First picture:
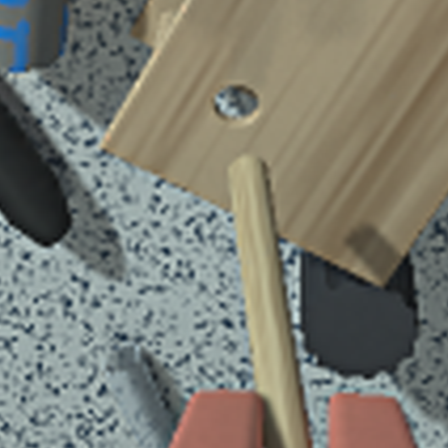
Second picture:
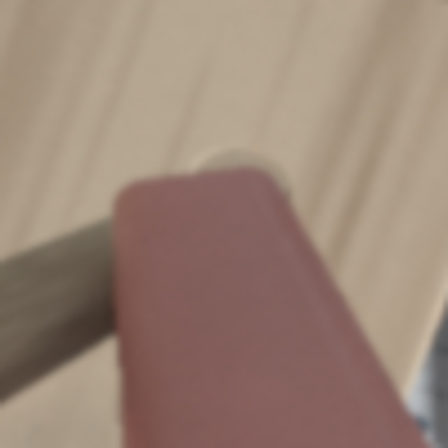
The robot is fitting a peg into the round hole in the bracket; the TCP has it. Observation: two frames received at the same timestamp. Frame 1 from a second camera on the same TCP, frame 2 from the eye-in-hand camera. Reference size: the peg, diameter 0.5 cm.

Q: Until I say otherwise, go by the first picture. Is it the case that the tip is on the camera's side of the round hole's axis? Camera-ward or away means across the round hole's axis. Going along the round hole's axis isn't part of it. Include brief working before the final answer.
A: The first picture: tip at (247, 169), round hole at (237, 105)
The second picture: tip at (201, 228), round hole at (236, 201)
Let g be the gap along the axis, d the offset away from the first picture's camera, and s the offset to the right in the first picture
s ≈ 2.1 mm
In the first picture it looks 7.5 mm out along the axis: 0.57 g + 0.82 d - 0.01 s = 7.5
In the second picture it looks 1.3 mm out along the axis: 0.22 g - 0.97 d - 0.05 s = 1.3
Solving: g = 11.5 mm, d = 1.2 mm
Final answer: no
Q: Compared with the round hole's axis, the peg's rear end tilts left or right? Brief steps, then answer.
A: Tip at (247, 169)
30 mm back along its center line: (280, 394)
If it were straight, that would be at (233, 360)
The difference has a component of 50.1 px right
At about 9.65 px/mm, that's 50.1 / 9.65 = 5.2 mm
Its rear end leans asin(5.2 / 30) = 10° that way, so its tip points left
Final answer: right
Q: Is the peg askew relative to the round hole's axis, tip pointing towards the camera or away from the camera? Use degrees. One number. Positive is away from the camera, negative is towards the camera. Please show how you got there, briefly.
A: Tip at (247, 169)
30 mm back along its center line: (280, 394)
If it were straight, that would be at (233, 360)
The difference has a component of 34.9 px away from the camera
At about 7.79 px/mm, that's 34.9 / 7.79 = 4.5 mm
Its rear end leans asin(4.5 / 30) = 9° that way, so its tip points towards the camera
Final answer: -9
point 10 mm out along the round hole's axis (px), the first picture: (232, 152)
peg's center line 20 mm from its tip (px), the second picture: (132, 263)
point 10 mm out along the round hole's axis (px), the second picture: (241, 241)
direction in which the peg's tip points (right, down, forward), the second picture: [0.28, 0.13, 0.95]
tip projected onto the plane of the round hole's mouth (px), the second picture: (198, 183)
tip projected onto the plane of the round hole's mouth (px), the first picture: (252, 114)
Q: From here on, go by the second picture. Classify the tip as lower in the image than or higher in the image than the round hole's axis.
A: higher
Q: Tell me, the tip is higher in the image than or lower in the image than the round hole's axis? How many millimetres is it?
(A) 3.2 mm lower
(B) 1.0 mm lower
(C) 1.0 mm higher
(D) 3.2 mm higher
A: C
